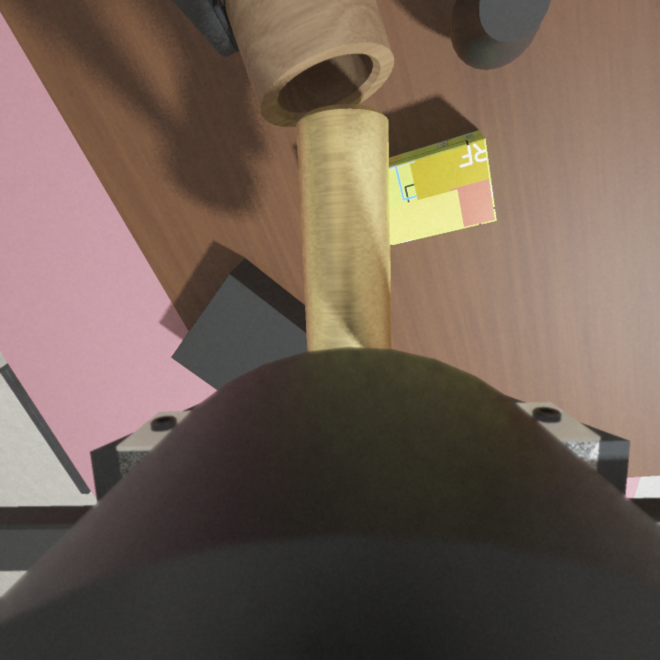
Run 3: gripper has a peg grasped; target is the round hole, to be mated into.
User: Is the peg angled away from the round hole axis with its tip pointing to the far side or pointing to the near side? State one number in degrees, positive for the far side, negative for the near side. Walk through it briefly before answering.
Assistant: If it were straight, the peg would be seen about 70° from end-on
It's seen about 73° from end-on
Its back end leans 73 - 70 = 3° to the far side, so its tip points to the near side
So: -3
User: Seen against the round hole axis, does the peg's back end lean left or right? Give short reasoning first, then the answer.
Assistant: Tip at (341, 118)
50 mm back along its center line: (346, 269)
If it were straight, that would be at (388, 261)
The difference has a component of 42.8 px left
At about 2.89 px/mm, that's 42.8 / 2.89 = 14.8 mm
Its back end leans asin(14.8 / 50) = 17° that way, so its tip points right
So: Left
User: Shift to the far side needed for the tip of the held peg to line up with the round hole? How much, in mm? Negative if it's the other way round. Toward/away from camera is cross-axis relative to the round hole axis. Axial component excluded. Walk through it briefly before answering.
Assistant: Tip at (341, 118), round hole at (327, 90)
Gap along the axis ≈ 9.0 mm
Pushed straight in, it lands at (333, 92)
Its miss has a component of 3.7 px to the far side
Scale that way ≈ 1.36 px/mm
Offset = 3.7 / 1.36 = 2.7 mm
So: -2.7
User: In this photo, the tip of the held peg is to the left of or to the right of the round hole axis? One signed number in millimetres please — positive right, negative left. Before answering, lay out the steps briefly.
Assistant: Tip at (341, 118), round hole at (327, 90)
Gap along the axis ≈ 9.0 mm
Pushed straight in, it lands at (333, 92)
Its miss has a component of 5.2 px right
Scale that way ≈ 3.09 px/mm
Offset = 5.2 / 3.09 = 1.7 mm
So: 1.7
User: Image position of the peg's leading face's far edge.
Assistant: (345, 130)
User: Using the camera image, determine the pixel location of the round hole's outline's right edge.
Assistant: (374, 69)
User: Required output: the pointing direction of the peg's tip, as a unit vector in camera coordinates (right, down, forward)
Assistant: [-0.04, -0.99, -0.17]
